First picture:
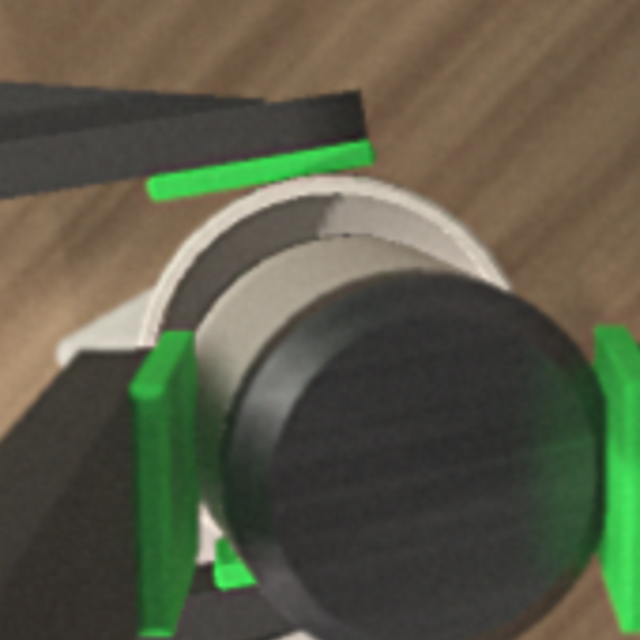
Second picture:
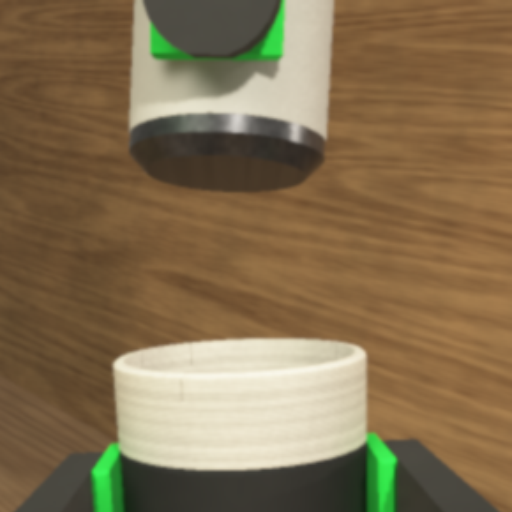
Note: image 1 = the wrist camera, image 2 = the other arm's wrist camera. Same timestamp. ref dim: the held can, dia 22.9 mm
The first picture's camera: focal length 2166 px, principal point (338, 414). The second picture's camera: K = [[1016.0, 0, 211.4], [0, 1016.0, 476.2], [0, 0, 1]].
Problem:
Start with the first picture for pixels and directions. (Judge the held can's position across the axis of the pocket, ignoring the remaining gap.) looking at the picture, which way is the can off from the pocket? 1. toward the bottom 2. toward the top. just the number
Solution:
2

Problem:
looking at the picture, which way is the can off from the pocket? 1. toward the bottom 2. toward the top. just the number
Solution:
2

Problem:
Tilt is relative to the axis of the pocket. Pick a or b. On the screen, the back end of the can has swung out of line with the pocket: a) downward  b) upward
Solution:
a

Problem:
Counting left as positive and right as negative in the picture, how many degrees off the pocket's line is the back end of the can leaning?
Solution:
-11.3°
